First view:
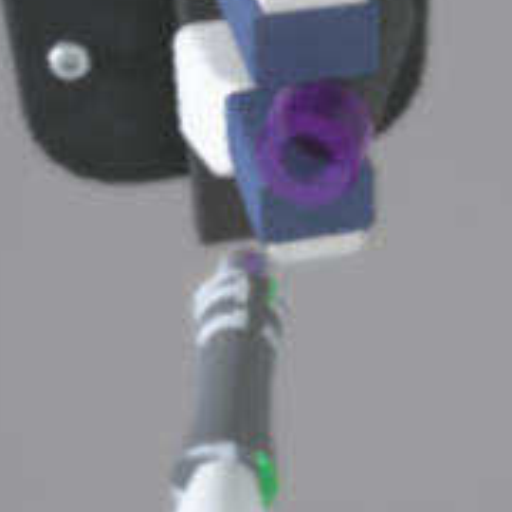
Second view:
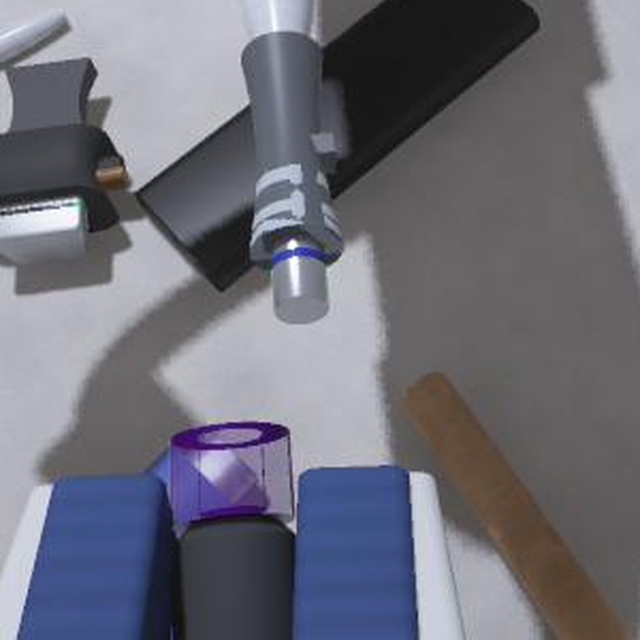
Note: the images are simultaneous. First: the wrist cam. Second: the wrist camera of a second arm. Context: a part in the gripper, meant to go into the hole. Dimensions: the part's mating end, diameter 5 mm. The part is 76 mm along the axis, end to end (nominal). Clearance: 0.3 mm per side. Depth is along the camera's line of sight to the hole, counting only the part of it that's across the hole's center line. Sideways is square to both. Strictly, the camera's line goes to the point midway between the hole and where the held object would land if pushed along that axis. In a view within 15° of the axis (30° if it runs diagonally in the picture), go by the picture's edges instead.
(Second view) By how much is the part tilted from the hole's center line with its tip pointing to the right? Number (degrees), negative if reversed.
0
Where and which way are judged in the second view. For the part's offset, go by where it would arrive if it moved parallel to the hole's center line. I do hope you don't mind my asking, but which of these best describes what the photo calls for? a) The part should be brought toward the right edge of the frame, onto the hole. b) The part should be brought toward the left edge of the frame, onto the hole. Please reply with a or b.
b
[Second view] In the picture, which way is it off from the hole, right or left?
right
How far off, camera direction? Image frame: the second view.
4 mm too close to the camera.
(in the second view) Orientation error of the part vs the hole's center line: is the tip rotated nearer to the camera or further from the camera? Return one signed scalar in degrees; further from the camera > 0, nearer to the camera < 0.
-11
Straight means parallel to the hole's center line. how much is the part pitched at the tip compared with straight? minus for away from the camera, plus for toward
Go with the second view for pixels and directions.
+11°
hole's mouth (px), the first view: (307, 160)
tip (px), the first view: (245, 269)
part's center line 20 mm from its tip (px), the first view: (233, 401)
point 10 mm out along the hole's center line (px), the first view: (283, 214)
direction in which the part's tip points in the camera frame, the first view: [-0.03, -0.61, 0.79]
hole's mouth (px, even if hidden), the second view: (229, 436)
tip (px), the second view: (301, 311)
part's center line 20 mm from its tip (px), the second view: (288, 135)
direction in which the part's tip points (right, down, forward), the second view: [0.12, 0.78, -0.62]
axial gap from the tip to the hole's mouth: 9 mm
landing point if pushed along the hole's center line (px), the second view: (309, 417)
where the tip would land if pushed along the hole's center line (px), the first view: (269, 217)
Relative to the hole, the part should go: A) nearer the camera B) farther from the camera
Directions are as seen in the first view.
A
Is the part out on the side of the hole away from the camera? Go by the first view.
Yes
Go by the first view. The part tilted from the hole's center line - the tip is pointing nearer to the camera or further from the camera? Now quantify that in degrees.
5 degrees further
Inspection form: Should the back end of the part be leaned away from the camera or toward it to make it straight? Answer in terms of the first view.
The back end should be leaned 5° away from the camera.
